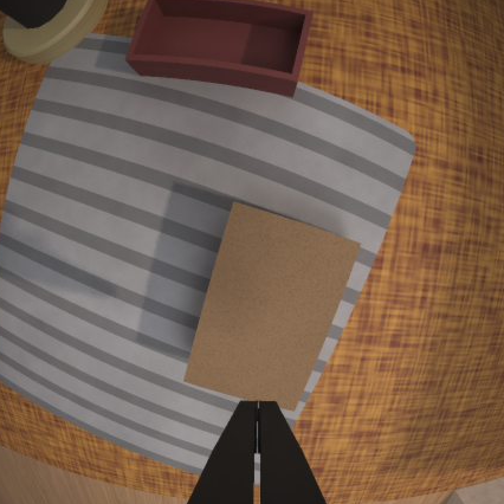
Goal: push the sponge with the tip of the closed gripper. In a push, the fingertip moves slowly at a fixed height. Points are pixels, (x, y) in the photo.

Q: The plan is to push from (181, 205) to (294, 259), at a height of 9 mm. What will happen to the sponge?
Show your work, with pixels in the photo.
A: In the photo, it goes mostly right.
The center of mass is at (266, 309).
The push's line passes above the center of mass.
Pushing right, above the center of mass, turns it clockwise.
Answer: It slides, and turns clockwise by about 35° (seen from above).
